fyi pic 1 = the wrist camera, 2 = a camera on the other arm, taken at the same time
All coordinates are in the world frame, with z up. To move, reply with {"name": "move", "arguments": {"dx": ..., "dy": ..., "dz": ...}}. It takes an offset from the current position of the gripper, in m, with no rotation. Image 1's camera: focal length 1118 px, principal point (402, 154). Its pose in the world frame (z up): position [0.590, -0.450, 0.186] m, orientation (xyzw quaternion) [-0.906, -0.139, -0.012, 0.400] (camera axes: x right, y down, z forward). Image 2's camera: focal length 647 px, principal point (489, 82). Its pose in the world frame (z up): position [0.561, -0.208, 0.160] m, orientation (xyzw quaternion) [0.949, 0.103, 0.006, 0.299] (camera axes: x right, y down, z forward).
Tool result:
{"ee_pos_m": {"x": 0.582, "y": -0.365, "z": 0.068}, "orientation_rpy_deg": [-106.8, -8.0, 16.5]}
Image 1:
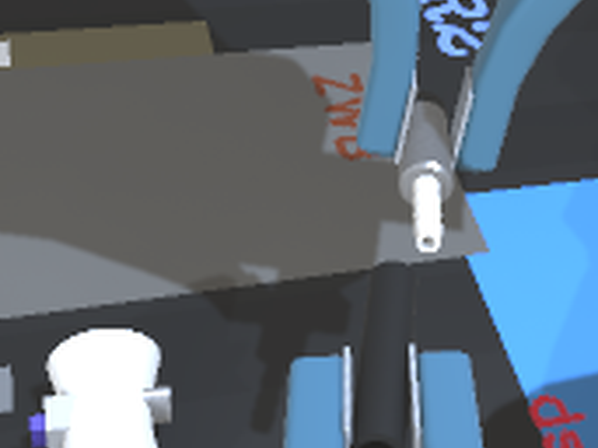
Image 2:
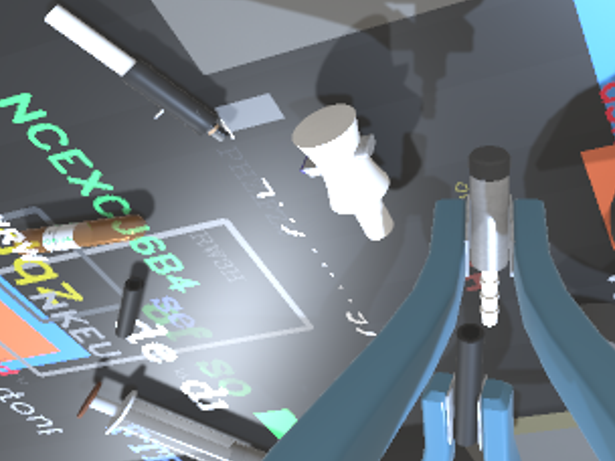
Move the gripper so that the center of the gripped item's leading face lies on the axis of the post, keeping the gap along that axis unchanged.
{"name": "move", "arguments": {"dx": 0.005, "dy": 0.002, "dz": 0.003}}
